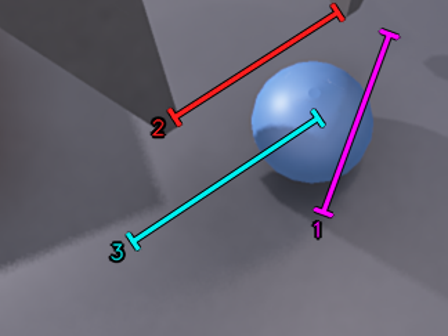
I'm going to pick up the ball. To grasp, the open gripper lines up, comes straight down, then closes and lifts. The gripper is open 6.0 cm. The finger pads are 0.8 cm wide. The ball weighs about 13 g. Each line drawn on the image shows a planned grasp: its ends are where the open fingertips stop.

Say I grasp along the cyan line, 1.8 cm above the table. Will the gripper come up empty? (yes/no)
yes
